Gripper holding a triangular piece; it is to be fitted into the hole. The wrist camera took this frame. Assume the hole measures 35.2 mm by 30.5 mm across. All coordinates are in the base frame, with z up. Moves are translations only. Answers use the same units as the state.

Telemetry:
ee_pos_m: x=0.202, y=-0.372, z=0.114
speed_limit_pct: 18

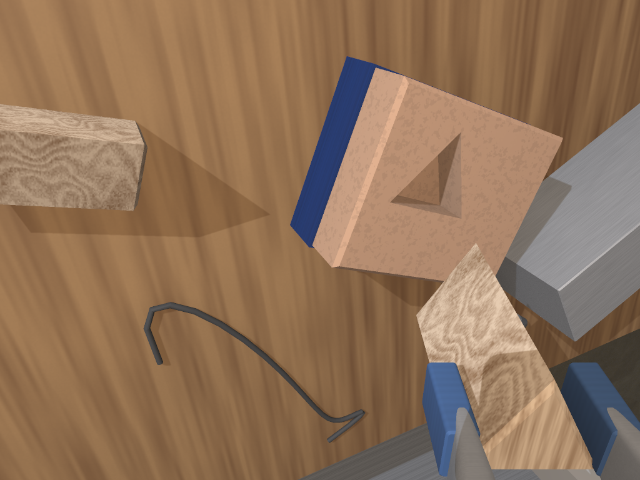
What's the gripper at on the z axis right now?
0.114 m
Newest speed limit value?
18%
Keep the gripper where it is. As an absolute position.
x=0.202, y=-0.372, z=0.114
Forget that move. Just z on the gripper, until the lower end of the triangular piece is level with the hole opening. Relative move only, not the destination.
x=0.000, y=0.000, z=-0.034
